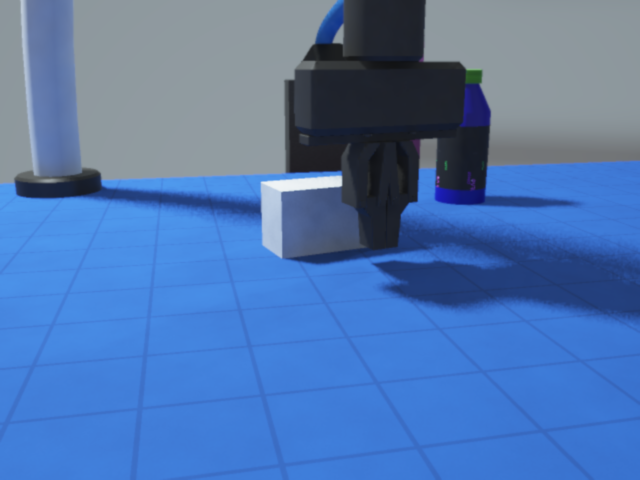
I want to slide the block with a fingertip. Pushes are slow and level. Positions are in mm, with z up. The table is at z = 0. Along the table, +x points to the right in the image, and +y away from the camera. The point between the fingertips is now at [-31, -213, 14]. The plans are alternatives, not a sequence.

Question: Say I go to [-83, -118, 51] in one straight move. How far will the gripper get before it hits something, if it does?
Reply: About 30 mm

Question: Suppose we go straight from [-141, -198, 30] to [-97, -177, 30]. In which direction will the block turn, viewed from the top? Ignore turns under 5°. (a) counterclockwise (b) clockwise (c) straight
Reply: c

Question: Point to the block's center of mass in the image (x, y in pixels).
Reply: [326, 213]

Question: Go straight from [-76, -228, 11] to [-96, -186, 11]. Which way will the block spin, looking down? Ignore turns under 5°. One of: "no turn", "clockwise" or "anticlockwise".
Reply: clockwise

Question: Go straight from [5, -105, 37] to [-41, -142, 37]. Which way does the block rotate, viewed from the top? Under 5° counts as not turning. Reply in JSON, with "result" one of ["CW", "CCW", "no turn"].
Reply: {"result": "no turn"}

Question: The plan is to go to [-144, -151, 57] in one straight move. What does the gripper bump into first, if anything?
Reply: The block

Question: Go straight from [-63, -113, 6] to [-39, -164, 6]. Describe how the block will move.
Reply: It slides, and turns clockwise by about 25° (seen from above).

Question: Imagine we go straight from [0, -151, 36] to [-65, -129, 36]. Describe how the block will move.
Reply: It slides, and turns counterclockwise by about 30° (seen from above).

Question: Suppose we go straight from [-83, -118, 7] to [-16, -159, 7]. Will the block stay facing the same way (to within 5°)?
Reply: No

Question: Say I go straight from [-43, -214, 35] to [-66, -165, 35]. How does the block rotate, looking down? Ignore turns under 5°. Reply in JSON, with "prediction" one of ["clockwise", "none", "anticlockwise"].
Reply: {"prediction": "none"}

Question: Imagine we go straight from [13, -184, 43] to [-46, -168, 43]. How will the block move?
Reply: It slides, and turns counterclockwise by about 10° (seen from above).

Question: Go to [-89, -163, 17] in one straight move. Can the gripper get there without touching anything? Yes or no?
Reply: No

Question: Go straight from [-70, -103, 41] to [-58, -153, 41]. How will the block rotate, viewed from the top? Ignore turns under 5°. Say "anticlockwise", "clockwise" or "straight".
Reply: clockwise
